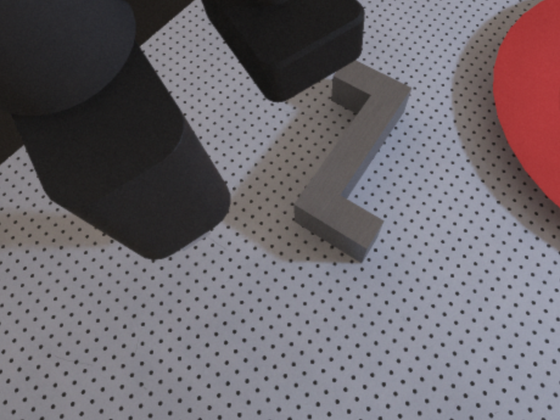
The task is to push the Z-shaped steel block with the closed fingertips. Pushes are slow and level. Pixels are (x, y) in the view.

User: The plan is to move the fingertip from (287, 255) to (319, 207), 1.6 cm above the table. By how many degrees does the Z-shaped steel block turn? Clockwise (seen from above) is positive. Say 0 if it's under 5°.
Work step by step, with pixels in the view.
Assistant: In the view, it goes mostly up.
The center of mass is at (354, 153).
The push's line passes through the center of mass.
Pushing up, through the center of mass, slides it with almost no turn.
Answer: 0
